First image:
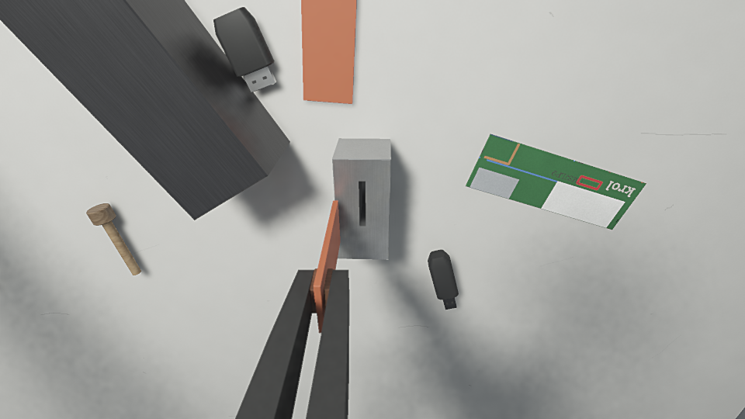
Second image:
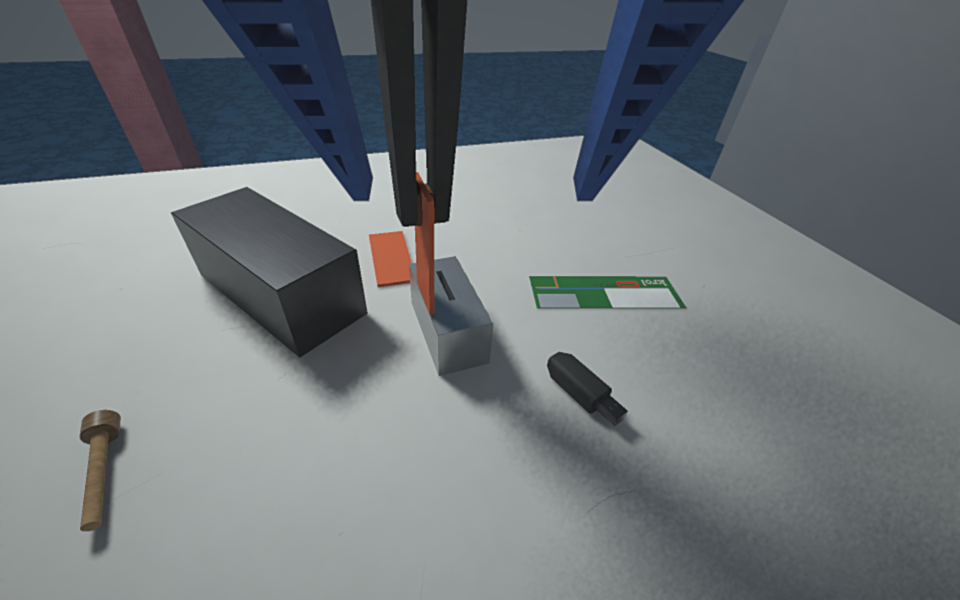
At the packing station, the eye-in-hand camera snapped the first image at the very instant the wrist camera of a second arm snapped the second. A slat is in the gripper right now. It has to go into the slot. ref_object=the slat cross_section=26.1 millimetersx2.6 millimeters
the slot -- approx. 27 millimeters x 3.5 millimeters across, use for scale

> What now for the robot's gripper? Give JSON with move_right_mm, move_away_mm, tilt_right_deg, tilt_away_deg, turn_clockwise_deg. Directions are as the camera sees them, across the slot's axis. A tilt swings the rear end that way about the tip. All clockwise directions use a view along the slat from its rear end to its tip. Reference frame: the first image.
{"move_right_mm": 11.8, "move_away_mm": -11.8, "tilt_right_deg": -1, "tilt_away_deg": -2, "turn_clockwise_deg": 0}
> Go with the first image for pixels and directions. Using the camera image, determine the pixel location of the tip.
[336, 221]
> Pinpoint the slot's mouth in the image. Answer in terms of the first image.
[362, 204]
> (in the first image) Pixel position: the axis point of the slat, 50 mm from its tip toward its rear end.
[324, 287]
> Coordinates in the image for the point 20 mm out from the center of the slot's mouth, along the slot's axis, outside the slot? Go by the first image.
[360, 224]
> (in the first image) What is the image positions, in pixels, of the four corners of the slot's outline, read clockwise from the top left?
[358, 181], [365, 181], [365, 226], [359, 226]
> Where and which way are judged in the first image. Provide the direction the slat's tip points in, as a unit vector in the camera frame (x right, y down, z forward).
[0.03, -0.53, 0.85]
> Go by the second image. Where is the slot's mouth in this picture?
[445, 285]
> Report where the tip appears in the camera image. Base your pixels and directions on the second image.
[425, 297]
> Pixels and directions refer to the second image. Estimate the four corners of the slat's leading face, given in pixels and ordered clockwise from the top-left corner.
[416, 282], [421, 281], [434, 313], [429, 314]
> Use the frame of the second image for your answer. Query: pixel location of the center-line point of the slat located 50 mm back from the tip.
[423, 213]
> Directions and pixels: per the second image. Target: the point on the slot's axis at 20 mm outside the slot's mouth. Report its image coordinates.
[445, 254]
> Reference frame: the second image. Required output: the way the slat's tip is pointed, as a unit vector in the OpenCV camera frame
[-0.06, 0.73, 0.68]
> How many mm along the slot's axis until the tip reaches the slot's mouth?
2.1 mm
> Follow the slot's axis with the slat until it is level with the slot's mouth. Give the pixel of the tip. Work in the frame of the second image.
[425, 300]
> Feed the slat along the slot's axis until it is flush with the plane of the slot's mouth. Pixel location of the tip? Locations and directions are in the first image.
[337, 219]
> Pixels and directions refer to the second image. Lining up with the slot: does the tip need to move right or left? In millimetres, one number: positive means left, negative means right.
-10.8
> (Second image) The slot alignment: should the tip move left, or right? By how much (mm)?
Right, 10.8 mm
